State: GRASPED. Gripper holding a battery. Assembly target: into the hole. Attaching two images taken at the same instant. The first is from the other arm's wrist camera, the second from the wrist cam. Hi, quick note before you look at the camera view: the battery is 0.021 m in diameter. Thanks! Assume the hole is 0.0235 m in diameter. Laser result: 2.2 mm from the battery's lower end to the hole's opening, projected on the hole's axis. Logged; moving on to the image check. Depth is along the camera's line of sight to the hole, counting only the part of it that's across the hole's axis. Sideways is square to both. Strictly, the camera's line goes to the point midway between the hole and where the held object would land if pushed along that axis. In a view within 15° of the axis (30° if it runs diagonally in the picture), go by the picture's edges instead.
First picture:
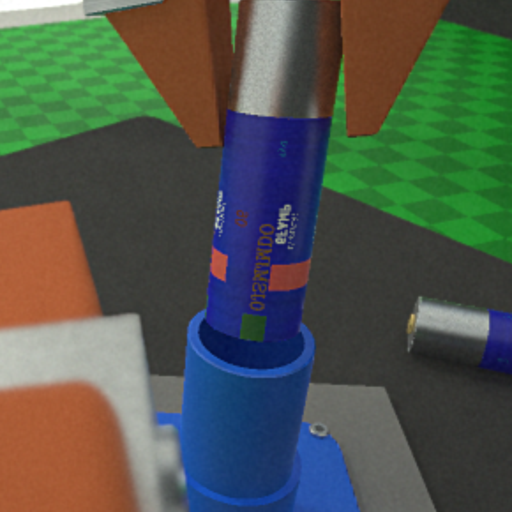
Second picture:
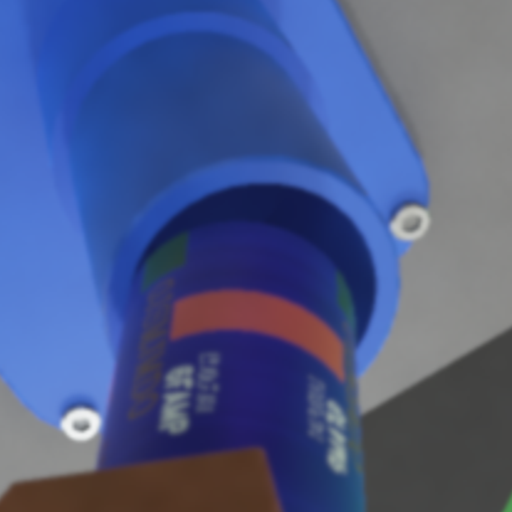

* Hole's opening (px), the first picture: (250, 335)
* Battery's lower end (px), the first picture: (251, 323)
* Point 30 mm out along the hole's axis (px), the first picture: (265, 219)
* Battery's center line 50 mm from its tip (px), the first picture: (280, 101)
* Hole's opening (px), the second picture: (253, 302)
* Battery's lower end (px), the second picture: (239, 322)
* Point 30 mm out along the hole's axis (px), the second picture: (327, 480)
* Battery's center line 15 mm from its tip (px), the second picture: (233, 417)
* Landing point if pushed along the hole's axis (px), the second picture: (235, 311)
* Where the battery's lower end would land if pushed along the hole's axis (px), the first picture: (250, 330)
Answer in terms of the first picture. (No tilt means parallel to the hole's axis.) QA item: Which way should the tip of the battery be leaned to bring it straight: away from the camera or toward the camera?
The tip should be leaned 12.8° away from the camera.
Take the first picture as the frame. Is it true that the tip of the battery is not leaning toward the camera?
No
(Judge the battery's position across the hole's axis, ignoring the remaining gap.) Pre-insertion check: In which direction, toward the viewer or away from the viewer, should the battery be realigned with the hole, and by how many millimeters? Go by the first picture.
Toward the viewer, 2 mm
